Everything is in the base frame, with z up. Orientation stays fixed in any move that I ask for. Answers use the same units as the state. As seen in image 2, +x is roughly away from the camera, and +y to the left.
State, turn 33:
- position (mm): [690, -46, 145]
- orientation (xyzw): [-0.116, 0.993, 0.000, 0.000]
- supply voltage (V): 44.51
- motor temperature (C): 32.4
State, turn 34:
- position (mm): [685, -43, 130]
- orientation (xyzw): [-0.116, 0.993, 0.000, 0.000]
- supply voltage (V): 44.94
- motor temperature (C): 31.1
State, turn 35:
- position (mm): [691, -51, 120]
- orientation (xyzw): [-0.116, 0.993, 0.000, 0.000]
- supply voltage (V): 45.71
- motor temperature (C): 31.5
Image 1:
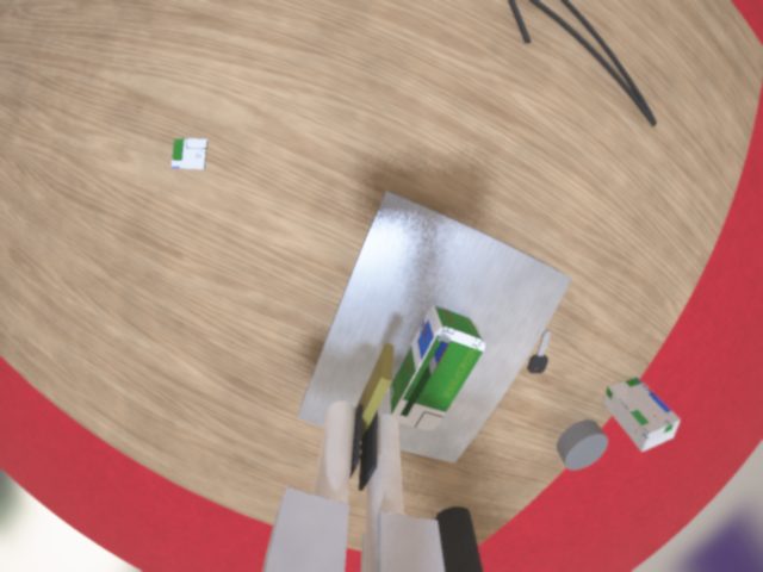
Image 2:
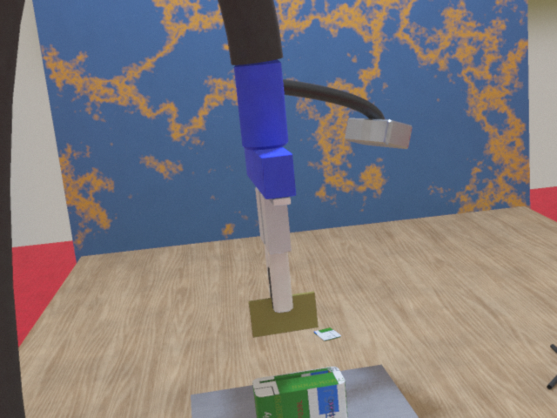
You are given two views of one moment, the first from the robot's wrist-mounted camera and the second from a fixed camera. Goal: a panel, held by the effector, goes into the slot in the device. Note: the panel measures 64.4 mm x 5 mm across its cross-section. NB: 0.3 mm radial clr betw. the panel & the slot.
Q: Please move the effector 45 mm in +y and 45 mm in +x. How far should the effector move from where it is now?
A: [45, 45, 0]
